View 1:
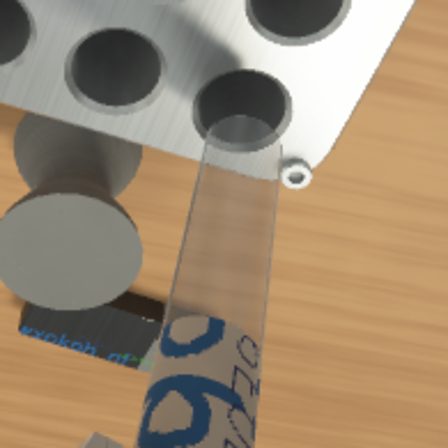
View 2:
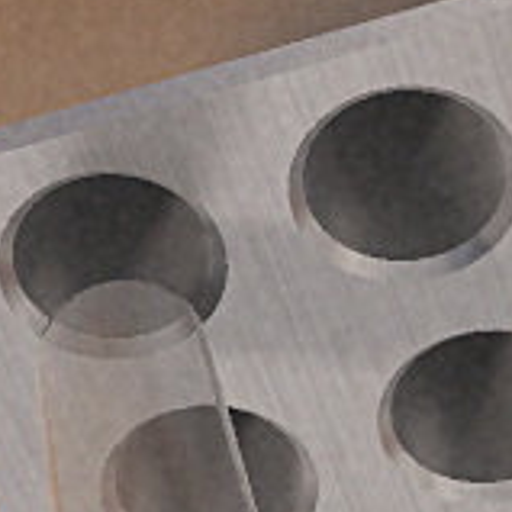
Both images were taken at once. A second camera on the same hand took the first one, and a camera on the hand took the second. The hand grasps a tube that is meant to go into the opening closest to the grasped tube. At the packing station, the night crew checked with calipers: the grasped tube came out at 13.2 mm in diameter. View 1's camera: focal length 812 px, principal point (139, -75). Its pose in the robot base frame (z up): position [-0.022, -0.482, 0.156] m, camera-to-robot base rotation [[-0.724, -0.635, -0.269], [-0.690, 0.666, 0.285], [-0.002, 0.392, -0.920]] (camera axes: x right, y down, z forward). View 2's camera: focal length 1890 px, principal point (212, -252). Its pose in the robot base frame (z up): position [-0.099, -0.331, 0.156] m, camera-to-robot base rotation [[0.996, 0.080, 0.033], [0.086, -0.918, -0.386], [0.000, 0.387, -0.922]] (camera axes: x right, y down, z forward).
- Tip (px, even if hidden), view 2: (120, 351)
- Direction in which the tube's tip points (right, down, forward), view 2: [-0.16, -0.24, 0.96]
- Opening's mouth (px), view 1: (242, 111)
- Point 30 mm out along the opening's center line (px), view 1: (265, 232)
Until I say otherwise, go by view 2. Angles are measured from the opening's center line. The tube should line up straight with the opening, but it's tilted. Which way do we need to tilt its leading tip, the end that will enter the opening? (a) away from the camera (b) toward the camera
b
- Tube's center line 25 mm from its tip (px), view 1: (226, 253)
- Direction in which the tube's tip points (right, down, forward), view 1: [0.22, -0.40, 0.89]
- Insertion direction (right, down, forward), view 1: [0.00, -0.39, 0.92]
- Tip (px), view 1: (244, 143)
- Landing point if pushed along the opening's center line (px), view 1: (238, 108)
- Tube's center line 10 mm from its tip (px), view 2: (136, 428)
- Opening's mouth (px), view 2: (112, 267)
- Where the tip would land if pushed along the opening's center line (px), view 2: (125, 267)
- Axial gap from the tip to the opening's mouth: 10.0 mm
